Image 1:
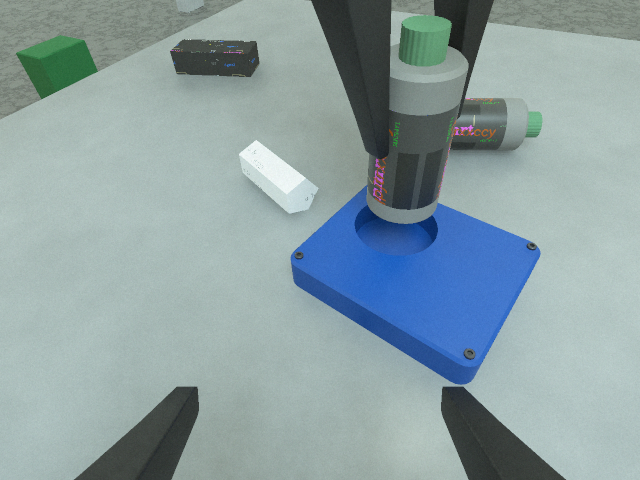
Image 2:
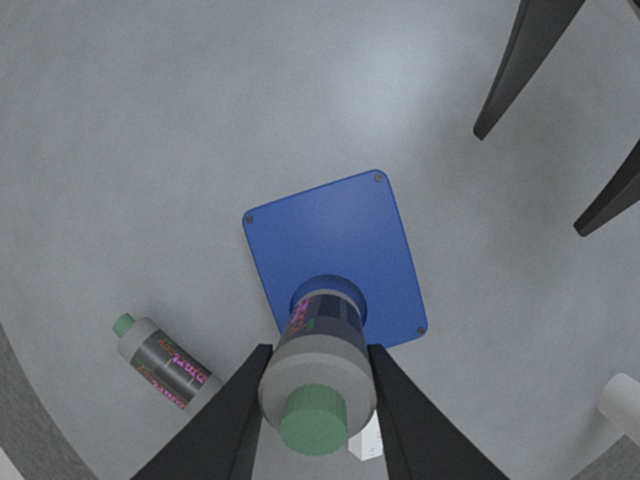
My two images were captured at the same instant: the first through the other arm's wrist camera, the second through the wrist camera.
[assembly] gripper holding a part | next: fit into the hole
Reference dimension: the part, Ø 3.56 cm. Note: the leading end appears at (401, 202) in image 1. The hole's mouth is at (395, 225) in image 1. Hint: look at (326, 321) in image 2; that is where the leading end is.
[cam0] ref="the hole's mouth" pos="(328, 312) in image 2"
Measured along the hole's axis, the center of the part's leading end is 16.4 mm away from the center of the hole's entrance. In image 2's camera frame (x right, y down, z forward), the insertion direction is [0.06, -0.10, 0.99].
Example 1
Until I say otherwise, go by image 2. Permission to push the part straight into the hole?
Yes. It's lined up and straight, so guide it straight in.
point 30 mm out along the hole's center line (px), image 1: (401, 181)
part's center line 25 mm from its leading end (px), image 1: (406, 162)
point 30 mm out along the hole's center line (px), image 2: (326, 333)
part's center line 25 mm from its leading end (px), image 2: (323, 341)
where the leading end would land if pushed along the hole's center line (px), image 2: (327, 310)
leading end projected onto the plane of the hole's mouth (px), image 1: (397, 225)
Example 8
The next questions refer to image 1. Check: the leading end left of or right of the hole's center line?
right
